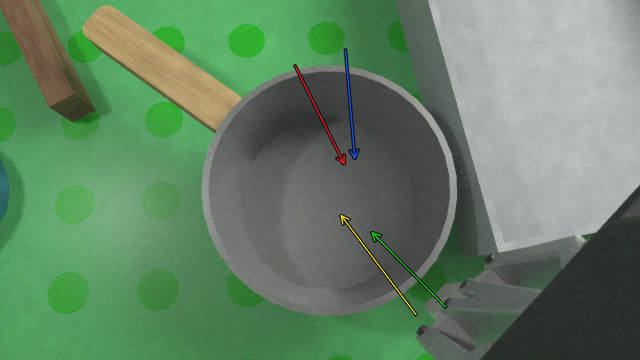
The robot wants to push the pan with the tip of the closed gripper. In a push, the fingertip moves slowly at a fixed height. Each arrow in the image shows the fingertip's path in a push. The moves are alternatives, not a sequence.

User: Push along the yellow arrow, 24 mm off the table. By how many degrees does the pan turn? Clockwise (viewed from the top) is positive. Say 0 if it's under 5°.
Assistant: 0

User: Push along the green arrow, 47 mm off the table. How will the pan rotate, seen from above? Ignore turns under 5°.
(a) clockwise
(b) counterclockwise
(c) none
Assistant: c
